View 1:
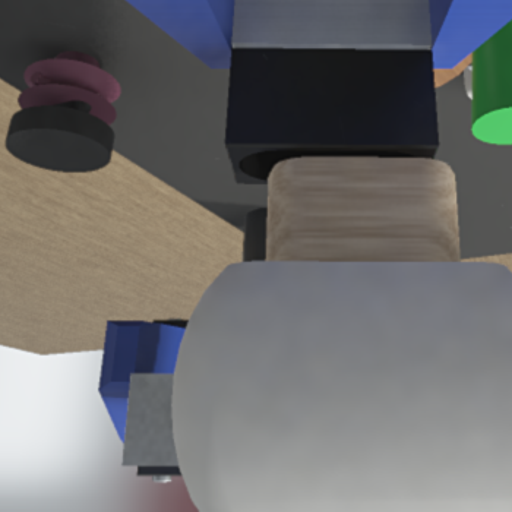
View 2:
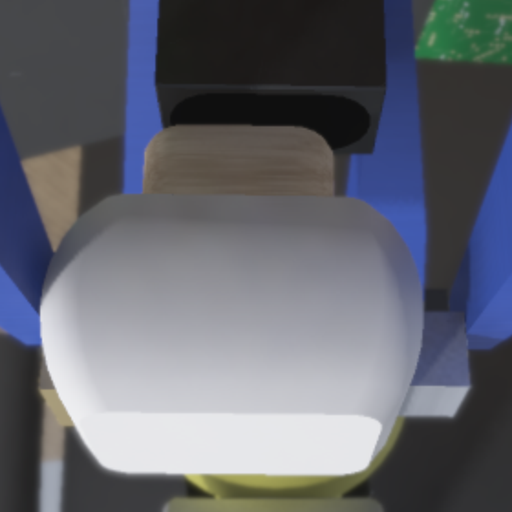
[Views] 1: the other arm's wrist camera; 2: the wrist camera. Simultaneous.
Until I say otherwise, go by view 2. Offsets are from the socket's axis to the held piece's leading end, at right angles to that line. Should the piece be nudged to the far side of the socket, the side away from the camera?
No
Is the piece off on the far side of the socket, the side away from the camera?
Yes
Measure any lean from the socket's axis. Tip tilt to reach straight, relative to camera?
4° toward the camera.
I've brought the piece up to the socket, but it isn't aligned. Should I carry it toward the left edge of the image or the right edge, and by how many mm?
The right edge, 4.6 mm
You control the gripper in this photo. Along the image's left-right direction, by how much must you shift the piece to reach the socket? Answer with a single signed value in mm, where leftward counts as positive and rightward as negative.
-4.6 mm
